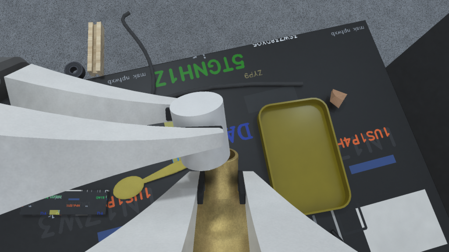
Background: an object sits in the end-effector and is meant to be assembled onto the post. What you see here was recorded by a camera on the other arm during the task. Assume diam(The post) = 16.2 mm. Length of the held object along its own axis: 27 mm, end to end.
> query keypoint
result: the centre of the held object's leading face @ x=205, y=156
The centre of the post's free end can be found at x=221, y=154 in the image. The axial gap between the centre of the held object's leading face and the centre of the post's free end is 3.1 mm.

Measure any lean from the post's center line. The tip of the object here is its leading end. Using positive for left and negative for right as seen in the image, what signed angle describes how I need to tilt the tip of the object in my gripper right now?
7°

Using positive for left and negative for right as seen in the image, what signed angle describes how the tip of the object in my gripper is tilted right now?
-7°

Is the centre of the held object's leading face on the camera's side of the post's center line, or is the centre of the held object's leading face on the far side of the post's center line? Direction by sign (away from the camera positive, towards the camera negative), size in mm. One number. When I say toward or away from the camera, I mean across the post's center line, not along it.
-8

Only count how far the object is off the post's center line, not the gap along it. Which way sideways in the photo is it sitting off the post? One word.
left

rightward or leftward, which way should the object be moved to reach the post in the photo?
rightward

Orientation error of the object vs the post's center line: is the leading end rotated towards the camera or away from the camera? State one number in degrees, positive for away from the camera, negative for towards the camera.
9

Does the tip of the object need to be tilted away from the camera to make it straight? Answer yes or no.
no
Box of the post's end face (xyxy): [204, 147, 238, 161]
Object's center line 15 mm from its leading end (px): x=200, y=127
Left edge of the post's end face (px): x=204, y=154
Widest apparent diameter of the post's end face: 34 px
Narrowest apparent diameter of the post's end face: 15 px
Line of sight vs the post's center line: 64°
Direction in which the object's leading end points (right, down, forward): [0.12, 0.85, 0.50]
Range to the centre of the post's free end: 16.1 cm
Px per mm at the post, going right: 2.1
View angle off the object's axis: 55°
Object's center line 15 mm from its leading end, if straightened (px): x=205, y=125
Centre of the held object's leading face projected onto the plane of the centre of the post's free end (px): x=205, y=162
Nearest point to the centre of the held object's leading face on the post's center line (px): x=221, y=148
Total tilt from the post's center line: 11°
